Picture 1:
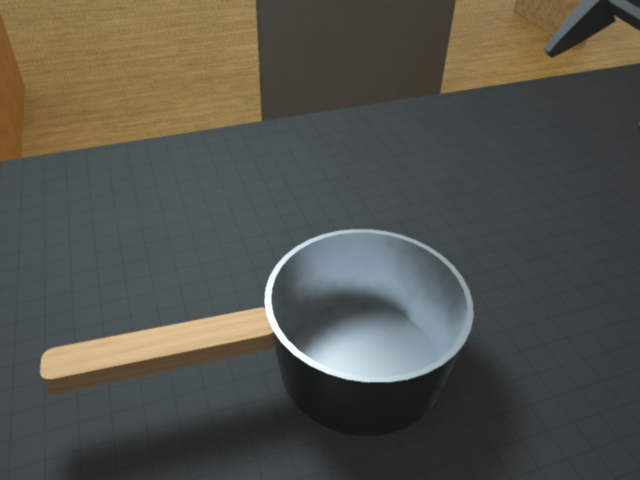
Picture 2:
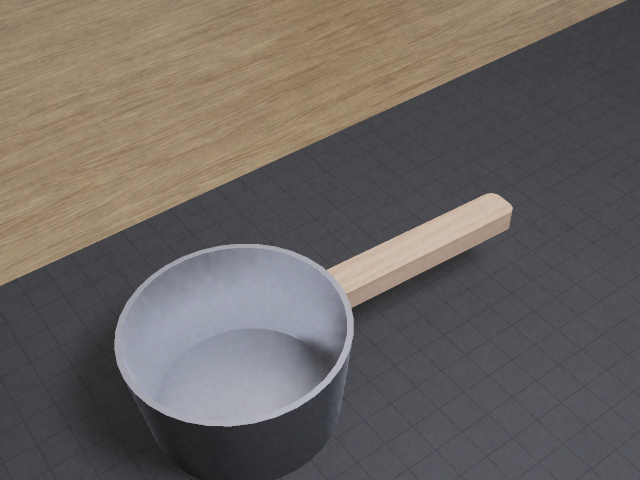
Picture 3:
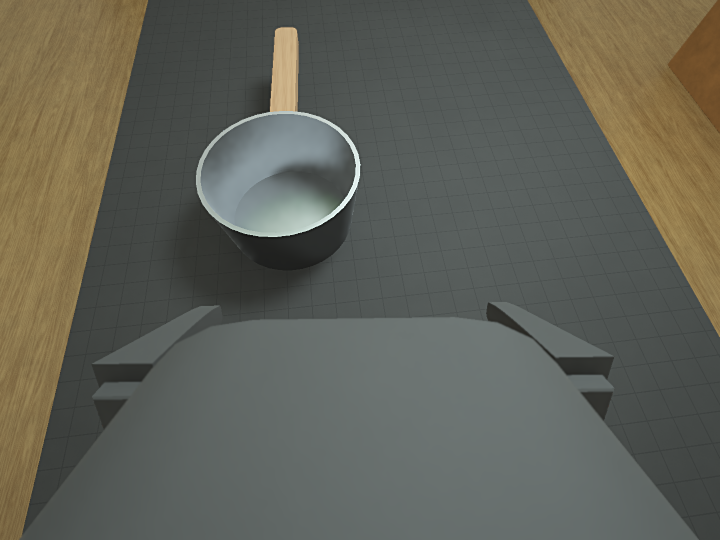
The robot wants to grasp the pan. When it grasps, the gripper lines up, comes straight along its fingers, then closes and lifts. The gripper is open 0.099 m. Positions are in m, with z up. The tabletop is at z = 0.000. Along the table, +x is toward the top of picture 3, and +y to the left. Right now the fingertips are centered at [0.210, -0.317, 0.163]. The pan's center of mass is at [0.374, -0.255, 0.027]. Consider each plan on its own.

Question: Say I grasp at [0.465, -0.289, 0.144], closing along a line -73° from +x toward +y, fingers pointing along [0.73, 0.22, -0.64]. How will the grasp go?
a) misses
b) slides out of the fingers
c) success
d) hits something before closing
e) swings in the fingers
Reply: a

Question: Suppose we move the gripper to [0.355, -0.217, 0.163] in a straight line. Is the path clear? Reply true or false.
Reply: true

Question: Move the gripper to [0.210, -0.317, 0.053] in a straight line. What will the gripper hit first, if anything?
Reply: Nothing
